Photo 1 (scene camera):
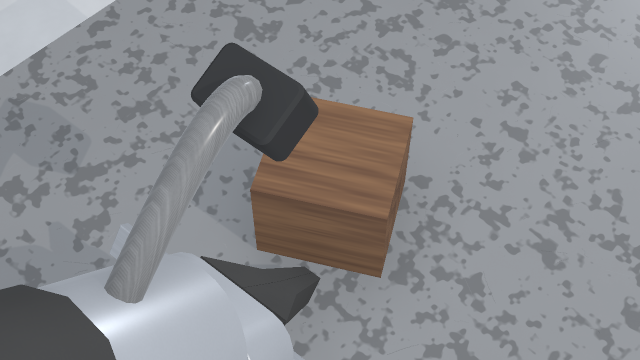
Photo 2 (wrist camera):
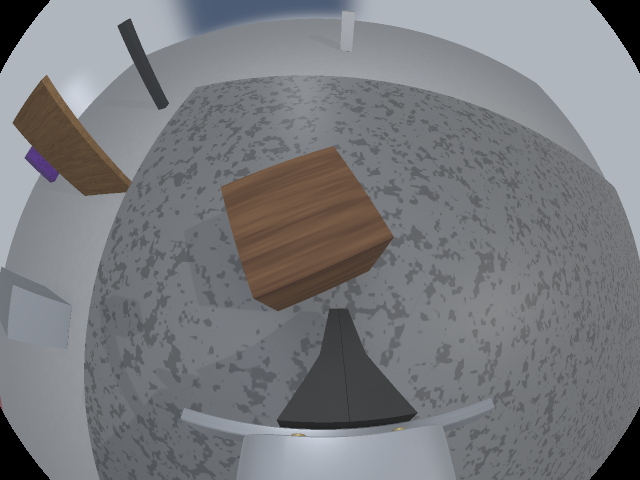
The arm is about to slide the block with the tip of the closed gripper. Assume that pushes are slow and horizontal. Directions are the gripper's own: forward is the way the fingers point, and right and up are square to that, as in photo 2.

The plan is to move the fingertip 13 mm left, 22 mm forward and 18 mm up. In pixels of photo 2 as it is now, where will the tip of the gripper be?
(315, 270)

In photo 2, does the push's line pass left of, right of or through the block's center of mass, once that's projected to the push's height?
Through it

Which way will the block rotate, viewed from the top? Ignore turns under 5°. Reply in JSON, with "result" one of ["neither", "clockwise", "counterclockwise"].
{"result": "neither"}
